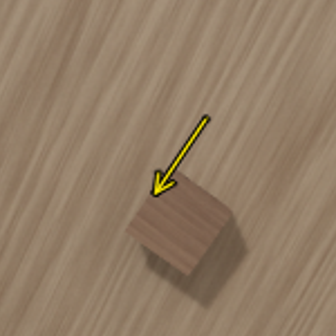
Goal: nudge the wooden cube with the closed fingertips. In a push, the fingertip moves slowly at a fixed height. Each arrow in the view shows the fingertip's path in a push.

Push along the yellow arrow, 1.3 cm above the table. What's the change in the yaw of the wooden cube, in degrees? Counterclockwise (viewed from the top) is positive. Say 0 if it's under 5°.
30
